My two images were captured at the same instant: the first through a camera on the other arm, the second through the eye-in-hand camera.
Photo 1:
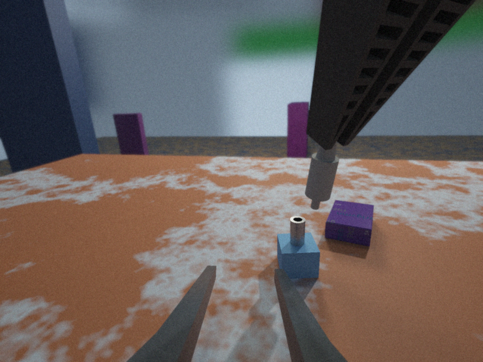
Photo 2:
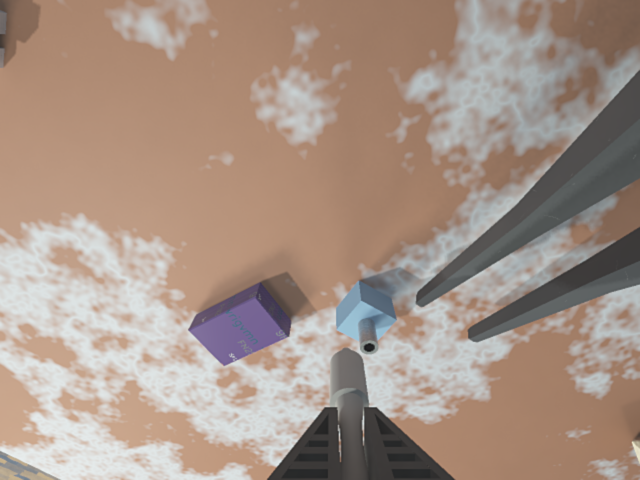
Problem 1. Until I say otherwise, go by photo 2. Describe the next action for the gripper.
Tilt the held object's back end 10° to the far side, pivoting on its tip. Shift the held object 10 mm right and 4 mm to the far side. Then slide it straight in.
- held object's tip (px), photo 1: x=314, y=207
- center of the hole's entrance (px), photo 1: x=297, y=219
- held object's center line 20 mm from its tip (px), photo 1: x=321, y=176
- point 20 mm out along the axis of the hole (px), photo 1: x=298, y=186
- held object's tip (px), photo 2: x=346, y=351
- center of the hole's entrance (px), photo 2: x=369, y=347
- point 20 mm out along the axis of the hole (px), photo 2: x=373, y=383
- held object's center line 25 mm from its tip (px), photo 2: x=348, y=392
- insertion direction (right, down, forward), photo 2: [0.00, -0.46, 0.89]
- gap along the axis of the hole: 5 mm
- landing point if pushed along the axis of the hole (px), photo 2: x=345, y=343
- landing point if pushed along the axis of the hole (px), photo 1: x=314, y=215
